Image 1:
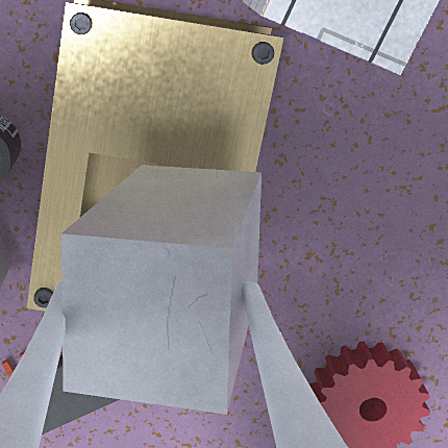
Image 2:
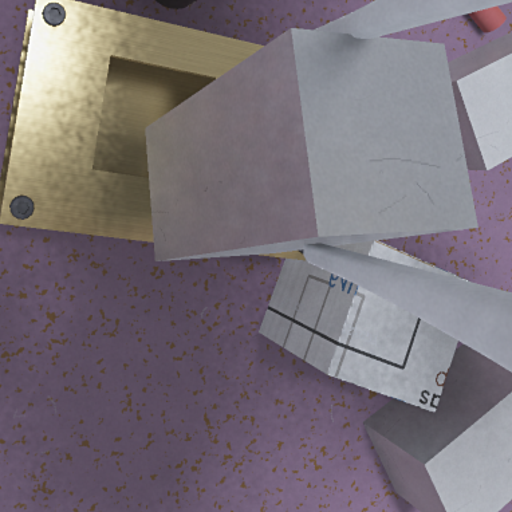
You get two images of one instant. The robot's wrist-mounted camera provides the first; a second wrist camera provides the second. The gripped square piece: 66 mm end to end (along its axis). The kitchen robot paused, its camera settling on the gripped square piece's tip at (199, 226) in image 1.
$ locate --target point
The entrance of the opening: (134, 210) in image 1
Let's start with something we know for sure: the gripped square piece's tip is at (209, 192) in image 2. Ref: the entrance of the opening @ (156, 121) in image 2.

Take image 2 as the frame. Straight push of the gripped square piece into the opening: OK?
No. Tilt the gripped square piece's rear end 13° down in the image and 5° toward the camera, pivoting on its tip. Twist it 9° clockwise, as seen from its rear end. Shift the gripped square piece 20 mm up in the image and 7 mm toward the camera. Then guide it straight in.
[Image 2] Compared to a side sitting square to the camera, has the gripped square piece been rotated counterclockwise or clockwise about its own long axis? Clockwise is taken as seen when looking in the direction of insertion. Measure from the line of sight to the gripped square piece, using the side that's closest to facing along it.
clockwise
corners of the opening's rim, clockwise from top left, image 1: (88, 152), (195, 169), (177, 266), (74, 250)
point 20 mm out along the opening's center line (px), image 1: (131, 235)
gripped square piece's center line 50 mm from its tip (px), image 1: (161, 292)
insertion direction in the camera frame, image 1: [0.02, -0.27, 0.96]
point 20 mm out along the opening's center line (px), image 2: (177, 119)
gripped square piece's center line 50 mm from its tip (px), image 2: (327, 151)
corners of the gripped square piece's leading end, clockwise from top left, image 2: (145, 128), (257, 130), (271, 253), (155, 261)
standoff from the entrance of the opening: 28 mm
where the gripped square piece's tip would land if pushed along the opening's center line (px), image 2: (174, 185)
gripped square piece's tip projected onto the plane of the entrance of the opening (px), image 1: (194, 193)
